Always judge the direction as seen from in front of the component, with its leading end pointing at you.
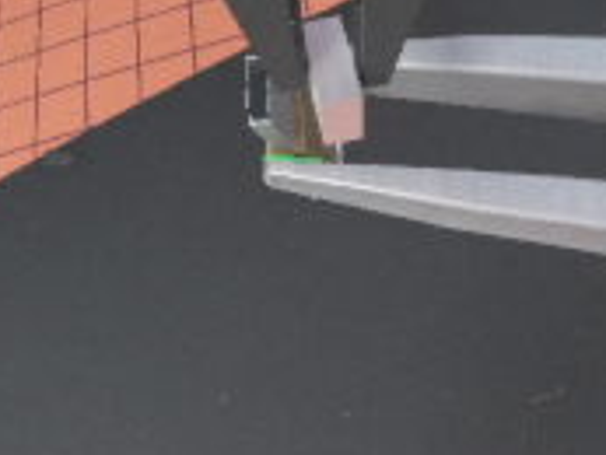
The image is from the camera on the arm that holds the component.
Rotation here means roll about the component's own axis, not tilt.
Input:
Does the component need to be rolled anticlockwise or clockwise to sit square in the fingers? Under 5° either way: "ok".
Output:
Anticlockwise

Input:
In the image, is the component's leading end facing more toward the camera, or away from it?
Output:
Away
